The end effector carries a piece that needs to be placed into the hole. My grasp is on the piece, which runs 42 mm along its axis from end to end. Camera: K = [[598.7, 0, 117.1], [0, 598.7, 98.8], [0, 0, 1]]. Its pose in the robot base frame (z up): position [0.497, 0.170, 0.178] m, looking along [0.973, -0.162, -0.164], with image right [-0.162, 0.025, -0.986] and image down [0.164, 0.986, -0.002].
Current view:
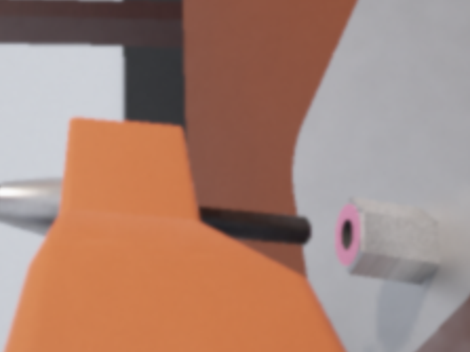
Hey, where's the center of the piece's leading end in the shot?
[308, 231]
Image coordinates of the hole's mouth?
[347, 234]
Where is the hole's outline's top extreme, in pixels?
[348, 218]
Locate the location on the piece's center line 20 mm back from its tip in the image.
[165, 217]
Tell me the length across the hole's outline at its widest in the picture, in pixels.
32 px
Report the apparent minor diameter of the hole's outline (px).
13 px
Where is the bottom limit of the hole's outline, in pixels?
[345, 250]
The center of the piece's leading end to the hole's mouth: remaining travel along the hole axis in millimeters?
4.6 mm
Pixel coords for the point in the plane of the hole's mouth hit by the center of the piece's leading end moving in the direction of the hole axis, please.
[341, 236]
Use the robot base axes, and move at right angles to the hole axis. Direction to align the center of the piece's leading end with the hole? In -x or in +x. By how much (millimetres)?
-x, 1.9 mm
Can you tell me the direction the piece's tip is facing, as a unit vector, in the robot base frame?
[-0.08, 0.12, -0.99]
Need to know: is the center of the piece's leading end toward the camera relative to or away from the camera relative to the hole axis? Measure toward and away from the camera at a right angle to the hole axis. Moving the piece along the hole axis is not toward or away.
away
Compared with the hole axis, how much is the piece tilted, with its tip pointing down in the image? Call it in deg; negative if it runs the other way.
-3
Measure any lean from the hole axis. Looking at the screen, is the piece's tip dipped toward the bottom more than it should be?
No
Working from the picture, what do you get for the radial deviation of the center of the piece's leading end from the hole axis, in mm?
2.0 mm
